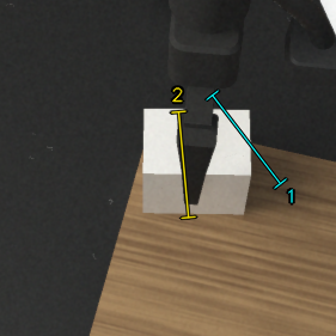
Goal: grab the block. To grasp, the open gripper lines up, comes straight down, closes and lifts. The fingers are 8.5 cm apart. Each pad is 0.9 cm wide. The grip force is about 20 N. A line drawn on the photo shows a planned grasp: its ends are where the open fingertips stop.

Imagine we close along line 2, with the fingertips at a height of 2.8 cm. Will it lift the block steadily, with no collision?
Yes.
